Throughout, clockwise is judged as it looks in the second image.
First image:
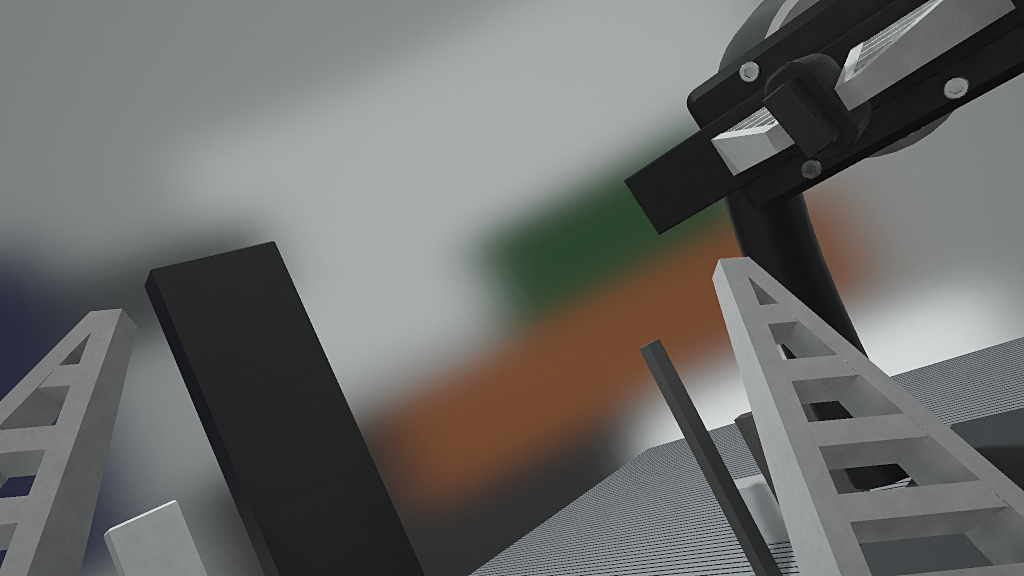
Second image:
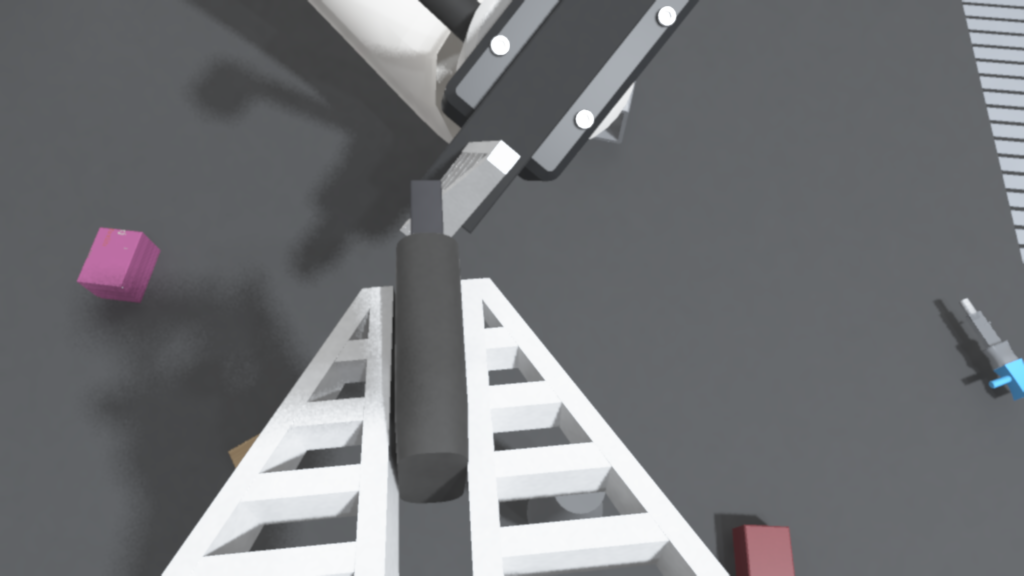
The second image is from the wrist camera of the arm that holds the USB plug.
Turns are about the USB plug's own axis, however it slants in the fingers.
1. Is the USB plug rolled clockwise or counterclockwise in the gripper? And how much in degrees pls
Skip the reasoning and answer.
clockwise, 7°

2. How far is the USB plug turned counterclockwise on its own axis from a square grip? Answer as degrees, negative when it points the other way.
-7

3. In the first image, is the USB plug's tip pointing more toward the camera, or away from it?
toward
